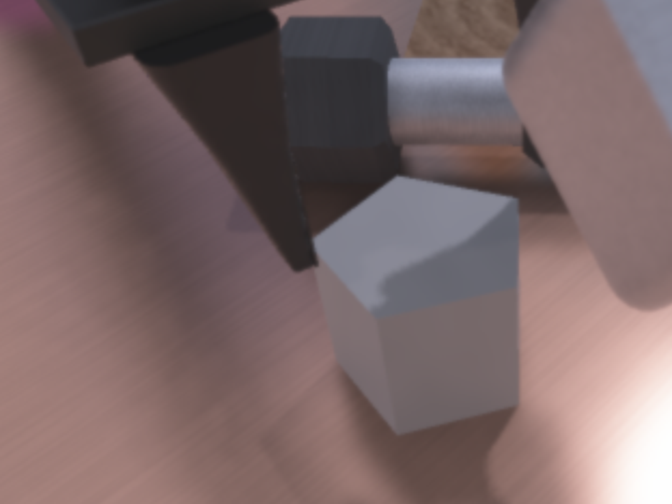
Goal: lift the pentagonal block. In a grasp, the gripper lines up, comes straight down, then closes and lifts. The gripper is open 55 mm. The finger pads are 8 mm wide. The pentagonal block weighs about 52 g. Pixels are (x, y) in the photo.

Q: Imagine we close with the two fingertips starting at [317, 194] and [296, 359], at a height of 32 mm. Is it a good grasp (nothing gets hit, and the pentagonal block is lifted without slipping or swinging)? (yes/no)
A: no
